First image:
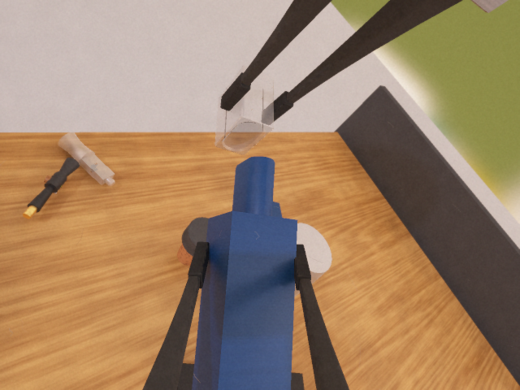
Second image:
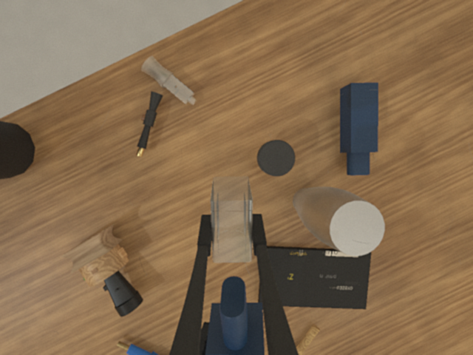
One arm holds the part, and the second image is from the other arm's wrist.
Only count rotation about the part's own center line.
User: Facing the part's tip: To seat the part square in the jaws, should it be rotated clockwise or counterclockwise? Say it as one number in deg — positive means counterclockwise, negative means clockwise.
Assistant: -25

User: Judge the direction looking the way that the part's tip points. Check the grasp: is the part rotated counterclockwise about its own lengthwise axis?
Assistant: No

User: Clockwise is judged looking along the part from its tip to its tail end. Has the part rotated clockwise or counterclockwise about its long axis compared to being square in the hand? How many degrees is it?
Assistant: 25 degrees counterclockwise
